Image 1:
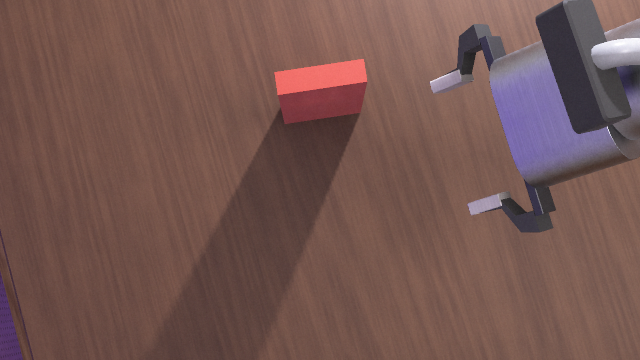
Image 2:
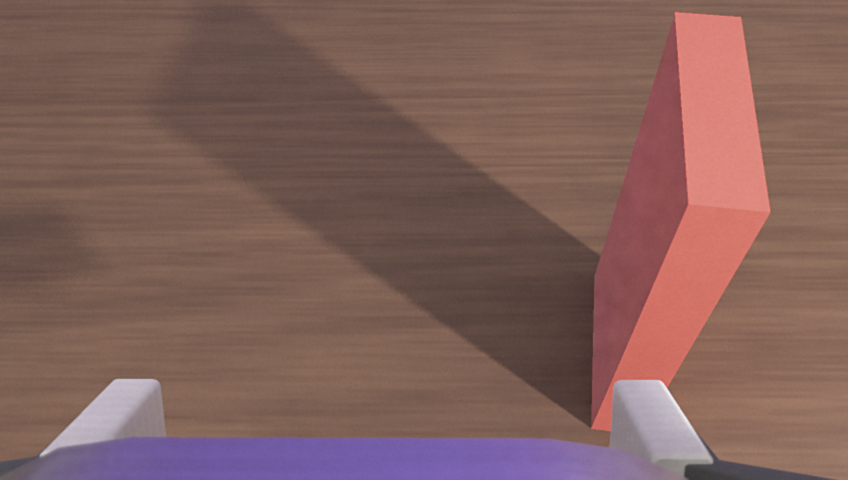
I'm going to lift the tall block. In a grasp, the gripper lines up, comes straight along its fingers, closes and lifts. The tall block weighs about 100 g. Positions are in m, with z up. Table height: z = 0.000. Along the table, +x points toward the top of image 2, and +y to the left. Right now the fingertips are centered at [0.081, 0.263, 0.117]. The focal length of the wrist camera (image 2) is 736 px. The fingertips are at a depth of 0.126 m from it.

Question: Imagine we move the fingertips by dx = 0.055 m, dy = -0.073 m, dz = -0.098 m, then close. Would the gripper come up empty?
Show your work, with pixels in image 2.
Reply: Open fingertips: [520, 371] and [759, 372]
Their height above the table: 0.019 m
Way in: clear.
The fingers overlap it by 0.024 m from their tips.
Width at the pads: 0.015 m
Once gripped, the pads press on it head-on.
Weight: about 100 g
Center of mass: [654, 254]
The pads can hold that.
Answer: No.
